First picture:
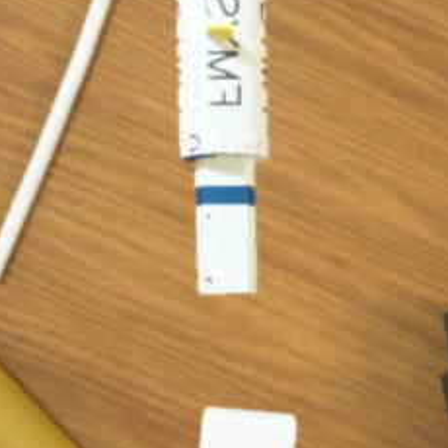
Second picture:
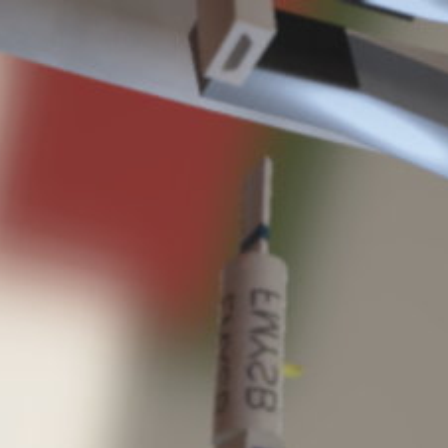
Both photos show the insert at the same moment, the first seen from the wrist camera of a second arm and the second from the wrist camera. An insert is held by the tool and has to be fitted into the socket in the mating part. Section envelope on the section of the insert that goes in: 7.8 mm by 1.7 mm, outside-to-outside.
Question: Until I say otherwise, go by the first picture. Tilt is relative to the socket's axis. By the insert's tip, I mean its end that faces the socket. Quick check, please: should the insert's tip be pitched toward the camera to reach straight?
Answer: No

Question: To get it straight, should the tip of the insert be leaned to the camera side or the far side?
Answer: Lean it 5.5° to the far side.

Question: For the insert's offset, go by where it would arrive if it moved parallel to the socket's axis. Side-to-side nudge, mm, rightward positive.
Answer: 4.7 mm

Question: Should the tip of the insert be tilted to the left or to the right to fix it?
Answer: The tip should be tilted to the left.

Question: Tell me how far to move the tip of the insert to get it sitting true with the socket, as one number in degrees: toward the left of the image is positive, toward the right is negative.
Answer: 6.4°

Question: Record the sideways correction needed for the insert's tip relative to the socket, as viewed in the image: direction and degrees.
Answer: Left, 6.4°

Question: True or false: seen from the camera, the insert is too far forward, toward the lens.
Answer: True

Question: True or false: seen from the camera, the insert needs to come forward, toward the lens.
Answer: False
